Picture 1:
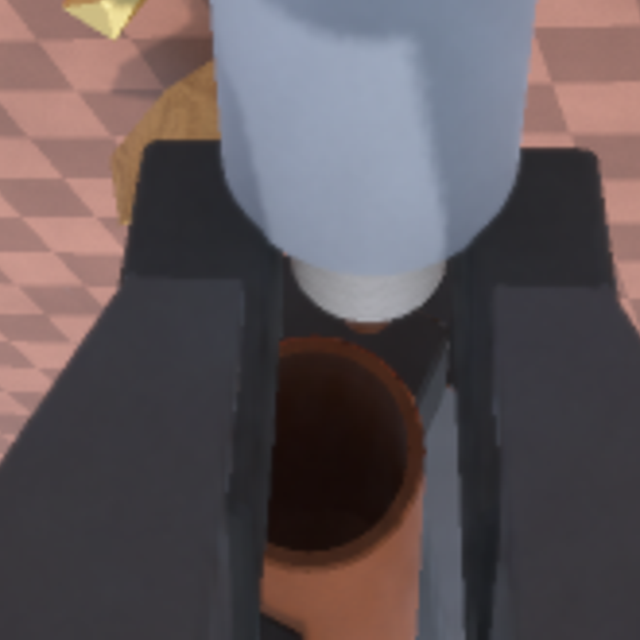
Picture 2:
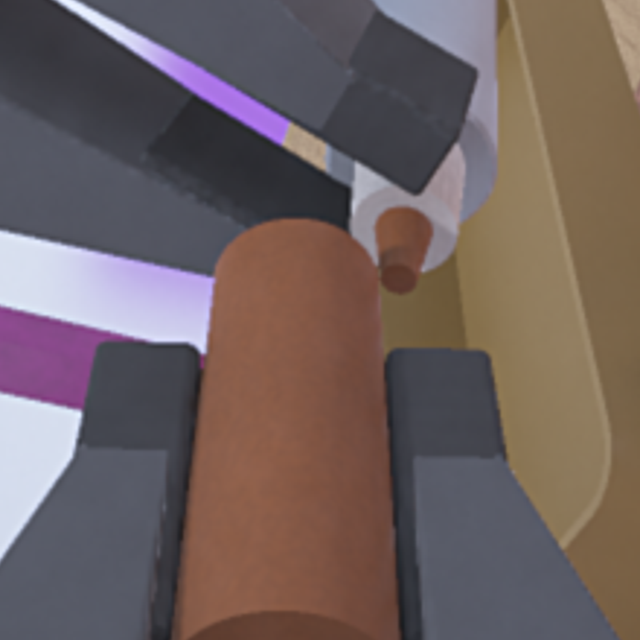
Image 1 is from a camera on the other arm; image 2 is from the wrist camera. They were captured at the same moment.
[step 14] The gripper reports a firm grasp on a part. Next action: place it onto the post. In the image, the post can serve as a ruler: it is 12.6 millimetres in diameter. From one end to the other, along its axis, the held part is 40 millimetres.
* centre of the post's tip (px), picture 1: (367, 310)
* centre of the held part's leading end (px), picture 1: (311, 447)
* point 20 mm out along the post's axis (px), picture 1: (365, 443)
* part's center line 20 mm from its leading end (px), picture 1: (319, 539)
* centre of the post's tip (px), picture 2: (398, 279)
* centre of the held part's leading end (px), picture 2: (296, 282)
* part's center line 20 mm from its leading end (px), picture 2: (291, 447)
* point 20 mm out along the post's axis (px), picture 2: (383, 432)
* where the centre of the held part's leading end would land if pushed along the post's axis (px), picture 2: (300, 265)
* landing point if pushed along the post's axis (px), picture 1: (310, 428)
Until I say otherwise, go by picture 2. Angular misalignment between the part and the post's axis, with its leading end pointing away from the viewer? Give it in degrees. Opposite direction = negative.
-1.7
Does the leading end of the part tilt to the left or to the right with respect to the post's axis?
left
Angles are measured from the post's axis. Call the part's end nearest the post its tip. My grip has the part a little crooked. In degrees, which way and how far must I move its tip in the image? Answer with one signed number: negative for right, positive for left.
-7.1°
